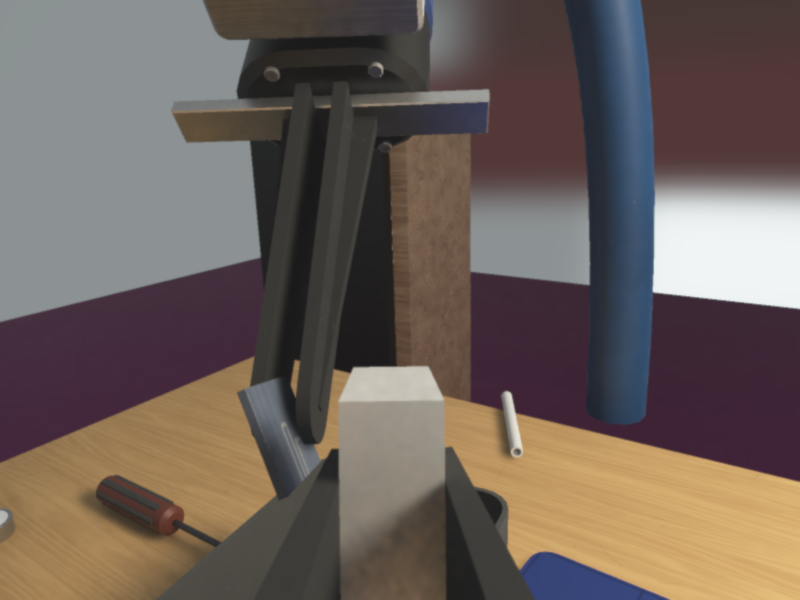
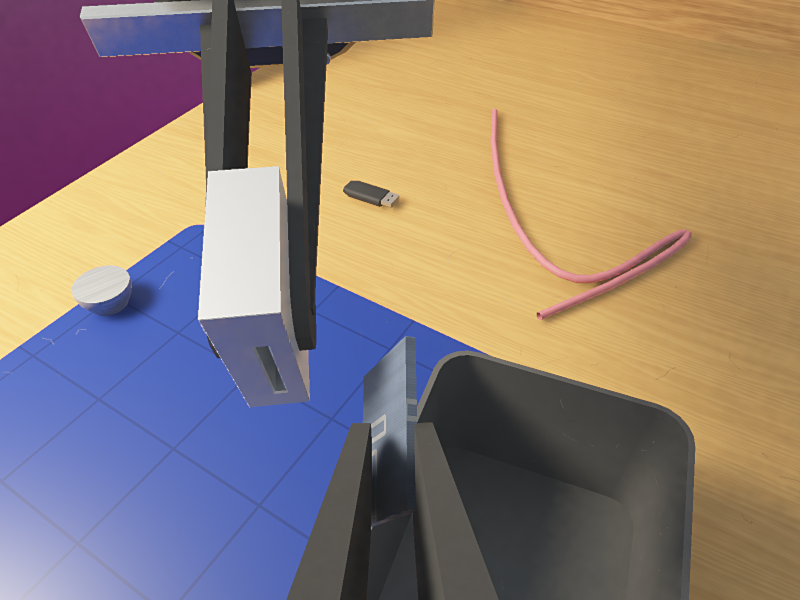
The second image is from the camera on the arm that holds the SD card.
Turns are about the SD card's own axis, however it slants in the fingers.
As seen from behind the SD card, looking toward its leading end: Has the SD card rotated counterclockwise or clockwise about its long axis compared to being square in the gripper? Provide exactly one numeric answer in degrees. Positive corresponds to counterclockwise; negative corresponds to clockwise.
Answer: -22

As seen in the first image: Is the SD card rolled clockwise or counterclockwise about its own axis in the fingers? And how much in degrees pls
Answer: Counterclockwise, 22°

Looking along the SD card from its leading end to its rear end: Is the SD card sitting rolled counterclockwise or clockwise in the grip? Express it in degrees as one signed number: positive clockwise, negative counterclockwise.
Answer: -22
